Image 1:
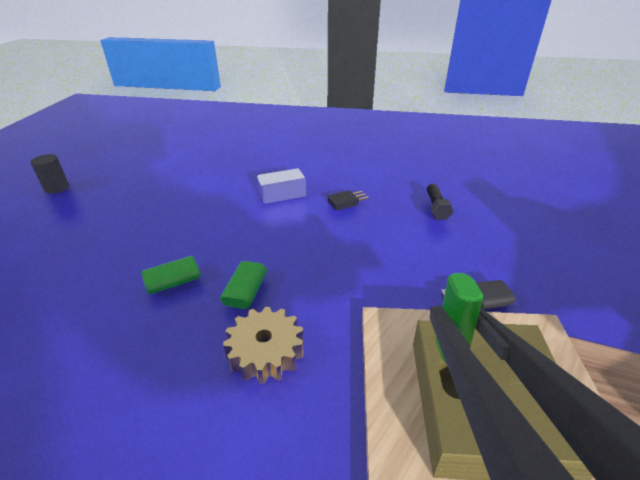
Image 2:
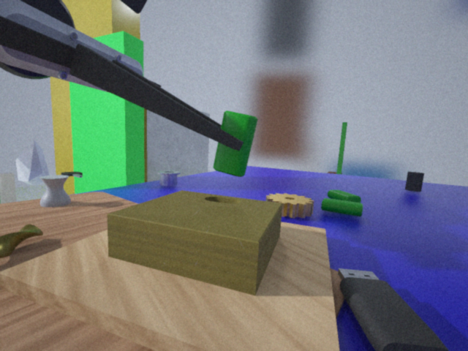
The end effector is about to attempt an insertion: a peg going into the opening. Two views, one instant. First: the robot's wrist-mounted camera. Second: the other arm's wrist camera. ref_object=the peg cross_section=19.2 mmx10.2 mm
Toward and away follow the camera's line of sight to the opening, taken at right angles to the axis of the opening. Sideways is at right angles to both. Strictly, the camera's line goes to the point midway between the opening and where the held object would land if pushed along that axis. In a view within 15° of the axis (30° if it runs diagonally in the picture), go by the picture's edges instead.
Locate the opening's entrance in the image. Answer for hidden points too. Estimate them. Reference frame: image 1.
[454, 377]
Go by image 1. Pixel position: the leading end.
[450, 352]
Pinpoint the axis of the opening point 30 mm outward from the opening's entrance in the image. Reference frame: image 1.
[469, 331]
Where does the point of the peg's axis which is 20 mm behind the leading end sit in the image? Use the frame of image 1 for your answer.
[459, 313]
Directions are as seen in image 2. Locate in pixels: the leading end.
[228, 172]
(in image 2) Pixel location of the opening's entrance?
[222, 199]
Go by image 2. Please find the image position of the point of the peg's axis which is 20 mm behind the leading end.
[235, 138]
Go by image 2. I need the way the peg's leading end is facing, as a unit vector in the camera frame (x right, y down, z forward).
[-0.21, 0.95, 0.22]
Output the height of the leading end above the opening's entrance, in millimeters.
15.3
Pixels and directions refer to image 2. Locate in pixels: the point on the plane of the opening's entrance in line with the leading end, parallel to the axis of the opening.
[227, 198]
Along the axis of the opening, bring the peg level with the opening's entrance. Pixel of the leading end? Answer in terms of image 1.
[443, 373]
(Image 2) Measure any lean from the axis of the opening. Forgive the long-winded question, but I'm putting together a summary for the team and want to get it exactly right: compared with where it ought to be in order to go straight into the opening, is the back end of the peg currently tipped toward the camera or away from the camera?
Toward
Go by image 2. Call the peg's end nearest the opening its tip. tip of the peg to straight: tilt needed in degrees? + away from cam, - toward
-5°
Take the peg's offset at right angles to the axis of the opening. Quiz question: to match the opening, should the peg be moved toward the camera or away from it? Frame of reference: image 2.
Toward it
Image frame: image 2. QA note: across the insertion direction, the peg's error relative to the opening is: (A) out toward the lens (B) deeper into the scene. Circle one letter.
B
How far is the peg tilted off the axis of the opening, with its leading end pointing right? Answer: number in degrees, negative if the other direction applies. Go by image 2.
-9
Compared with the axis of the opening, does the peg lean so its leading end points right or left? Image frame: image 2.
left
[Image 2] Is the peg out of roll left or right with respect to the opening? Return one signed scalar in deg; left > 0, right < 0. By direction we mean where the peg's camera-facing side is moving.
-3
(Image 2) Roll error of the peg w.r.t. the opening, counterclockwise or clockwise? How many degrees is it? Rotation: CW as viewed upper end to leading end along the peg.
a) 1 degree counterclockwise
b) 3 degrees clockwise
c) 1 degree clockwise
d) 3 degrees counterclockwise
d
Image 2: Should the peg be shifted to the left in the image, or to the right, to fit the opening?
It should be shifted to the left.
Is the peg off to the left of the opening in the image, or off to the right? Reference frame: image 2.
It's off to the right.
